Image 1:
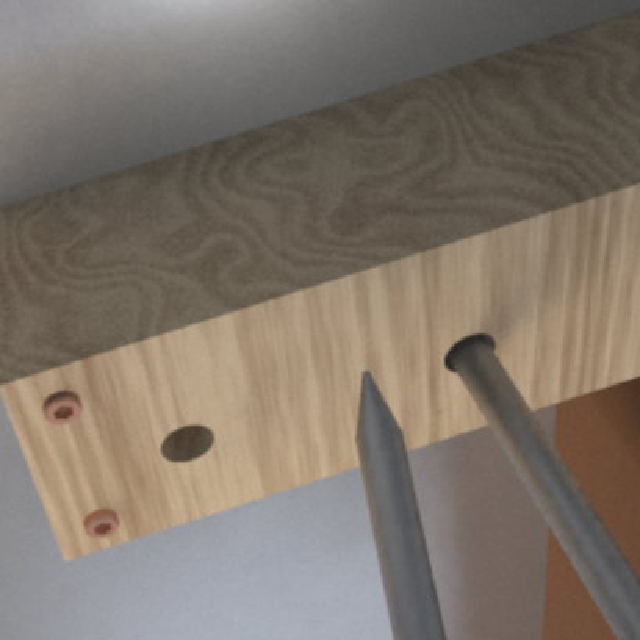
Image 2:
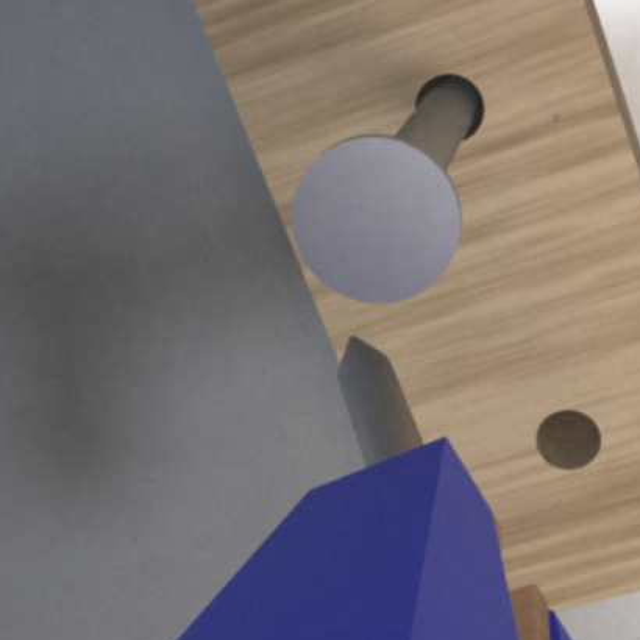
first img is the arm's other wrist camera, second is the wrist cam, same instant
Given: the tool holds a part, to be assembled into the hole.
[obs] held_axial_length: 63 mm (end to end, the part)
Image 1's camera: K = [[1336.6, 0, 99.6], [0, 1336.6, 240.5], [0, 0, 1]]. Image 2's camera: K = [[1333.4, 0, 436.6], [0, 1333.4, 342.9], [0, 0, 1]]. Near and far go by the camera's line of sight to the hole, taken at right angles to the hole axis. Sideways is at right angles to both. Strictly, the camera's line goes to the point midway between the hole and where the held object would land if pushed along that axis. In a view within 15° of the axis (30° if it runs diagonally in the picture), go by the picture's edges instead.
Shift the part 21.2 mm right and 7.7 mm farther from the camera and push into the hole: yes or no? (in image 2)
No. Swing the part's tail end 19° left, pivoting on its tip. Then make that move, and guide it straight in.
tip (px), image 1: (365, 372)
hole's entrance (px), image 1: (187, 443)
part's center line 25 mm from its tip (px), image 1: (416, 624)
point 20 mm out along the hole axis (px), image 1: (243, 594)
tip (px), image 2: (352, 339)
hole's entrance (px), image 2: (568, 440)
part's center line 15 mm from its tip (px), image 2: (381, 418)
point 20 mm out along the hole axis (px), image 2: (562, 538)
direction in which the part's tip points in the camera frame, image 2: [-0.21, -0.41, 0.89]
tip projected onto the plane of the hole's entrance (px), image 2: (369, 308)
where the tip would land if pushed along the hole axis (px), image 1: (334, 312)
